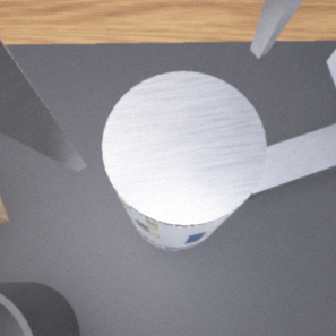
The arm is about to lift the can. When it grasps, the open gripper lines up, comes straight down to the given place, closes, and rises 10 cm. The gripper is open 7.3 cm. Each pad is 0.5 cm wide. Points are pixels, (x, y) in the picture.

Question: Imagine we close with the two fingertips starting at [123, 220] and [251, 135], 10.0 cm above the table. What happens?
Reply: It's held firmly, and lifts cleanly.
